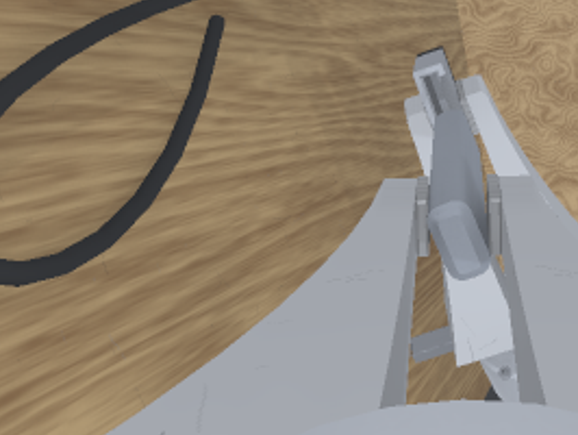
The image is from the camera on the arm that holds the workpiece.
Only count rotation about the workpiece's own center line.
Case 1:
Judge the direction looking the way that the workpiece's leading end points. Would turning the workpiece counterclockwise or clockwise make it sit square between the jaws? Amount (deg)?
clockwise, 20.9 deg
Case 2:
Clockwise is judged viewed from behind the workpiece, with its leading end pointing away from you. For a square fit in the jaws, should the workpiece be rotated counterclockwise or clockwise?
clockwise
